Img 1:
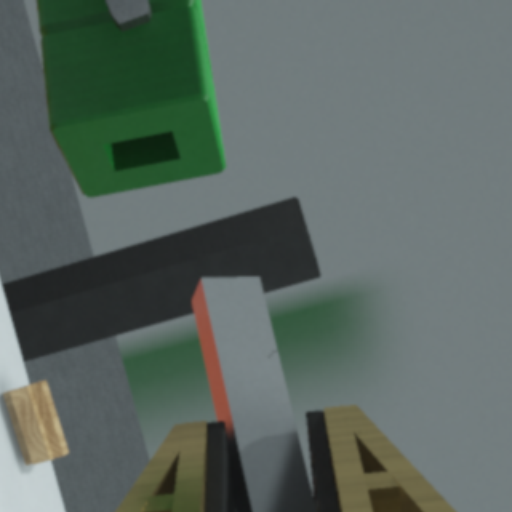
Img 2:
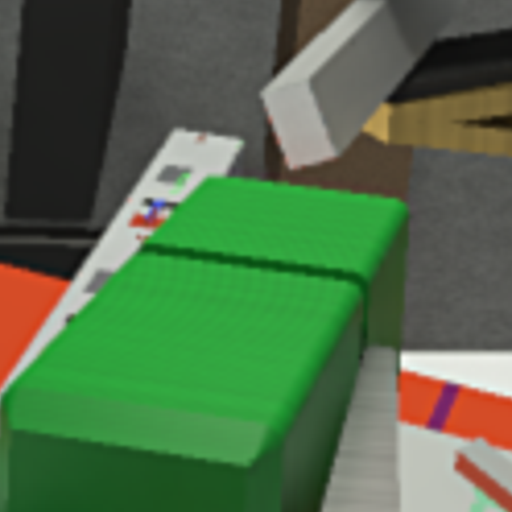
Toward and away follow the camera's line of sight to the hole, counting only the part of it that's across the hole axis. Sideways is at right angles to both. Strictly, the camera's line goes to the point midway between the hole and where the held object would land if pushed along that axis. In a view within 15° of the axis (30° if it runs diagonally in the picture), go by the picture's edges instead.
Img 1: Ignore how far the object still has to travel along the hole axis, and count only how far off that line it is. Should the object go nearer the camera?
Yes
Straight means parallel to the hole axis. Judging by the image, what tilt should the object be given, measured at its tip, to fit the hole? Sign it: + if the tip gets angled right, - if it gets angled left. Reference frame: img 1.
4°
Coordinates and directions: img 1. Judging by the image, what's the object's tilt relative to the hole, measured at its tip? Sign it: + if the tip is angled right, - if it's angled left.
-4°
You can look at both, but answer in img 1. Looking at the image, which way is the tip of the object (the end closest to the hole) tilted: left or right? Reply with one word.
left
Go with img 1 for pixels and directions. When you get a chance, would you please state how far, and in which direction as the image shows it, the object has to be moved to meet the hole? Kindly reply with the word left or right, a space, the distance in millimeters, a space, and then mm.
left 8 mm
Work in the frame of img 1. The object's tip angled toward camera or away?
away
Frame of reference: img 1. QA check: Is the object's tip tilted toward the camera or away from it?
The tip is tilted 5° away from the camera.
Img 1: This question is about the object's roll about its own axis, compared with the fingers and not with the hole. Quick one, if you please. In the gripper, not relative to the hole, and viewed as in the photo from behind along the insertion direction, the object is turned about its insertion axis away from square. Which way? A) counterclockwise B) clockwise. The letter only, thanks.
B
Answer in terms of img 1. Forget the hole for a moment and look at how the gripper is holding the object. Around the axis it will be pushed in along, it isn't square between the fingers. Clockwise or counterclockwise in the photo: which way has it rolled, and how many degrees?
clockwise, 21 degrees
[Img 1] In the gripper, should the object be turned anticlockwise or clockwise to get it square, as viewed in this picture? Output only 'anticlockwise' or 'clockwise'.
anticlockwise
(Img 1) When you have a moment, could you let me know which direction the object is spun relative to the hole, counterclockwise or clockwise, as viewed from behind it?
Clockwise
